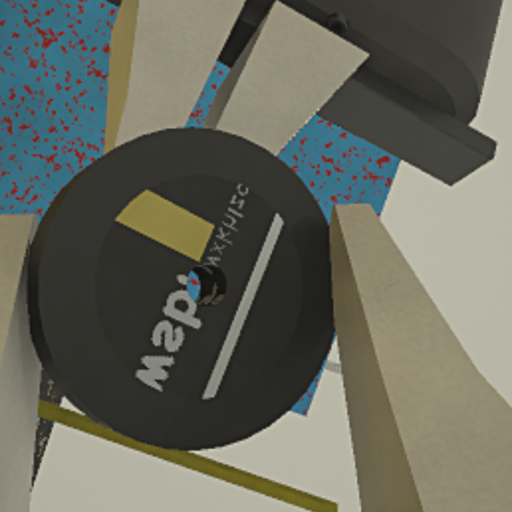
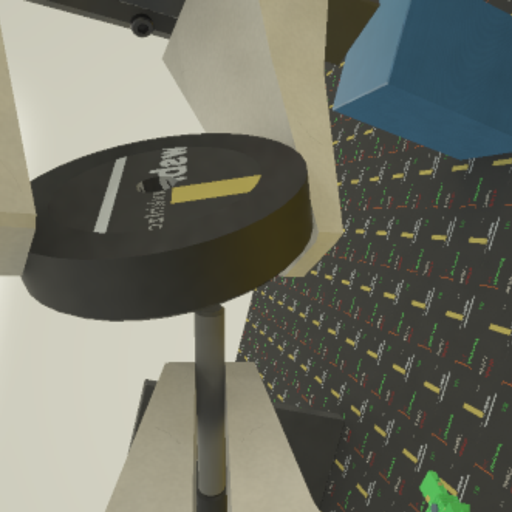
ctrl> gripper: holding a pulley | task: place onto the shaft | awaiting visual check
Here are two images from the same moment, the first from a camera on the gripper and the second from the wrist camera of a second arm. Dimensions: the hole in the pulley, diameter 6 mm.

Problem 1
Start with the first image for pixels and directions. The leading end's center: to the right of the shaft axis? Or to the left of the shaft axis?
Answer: Right
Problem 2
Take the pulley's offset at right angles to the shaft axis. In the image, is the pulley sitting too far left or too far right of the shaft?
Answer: Right
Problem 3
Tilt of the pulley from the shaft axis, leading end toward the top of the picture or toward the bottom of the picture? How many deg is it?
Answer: 0°
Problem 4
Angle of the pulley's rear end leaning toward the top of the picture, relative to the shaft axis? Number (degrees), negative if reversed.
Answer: 0
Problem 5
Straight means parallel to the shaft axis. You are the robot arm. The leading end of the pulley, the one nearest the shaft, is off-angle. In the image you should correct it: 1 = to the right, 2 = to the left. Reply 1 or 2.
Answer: 1
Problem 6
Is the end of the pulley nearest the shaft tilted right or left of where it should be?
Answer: left
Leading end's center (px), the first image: (181, 287)
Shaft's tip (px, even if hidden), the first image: (128, 291)
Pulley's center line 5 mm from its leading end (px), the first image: (194, 285)
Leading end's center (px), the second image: (172, 242)
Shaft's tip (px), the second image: (209, 306)
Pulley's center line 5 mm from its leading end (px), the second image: (164, 212)
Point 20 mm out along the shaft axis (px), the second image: (208, 191)
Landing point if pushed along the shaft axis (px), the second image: (175, 314)
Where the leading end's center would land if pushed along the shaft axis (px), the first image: (168, 289)
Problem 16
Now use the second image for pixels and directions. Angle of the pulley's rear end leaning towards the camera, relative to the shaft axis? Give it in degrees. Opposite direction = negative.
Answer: 5
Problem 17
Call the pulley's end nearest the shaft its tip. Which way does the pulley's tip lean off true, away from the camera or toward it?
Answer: Away
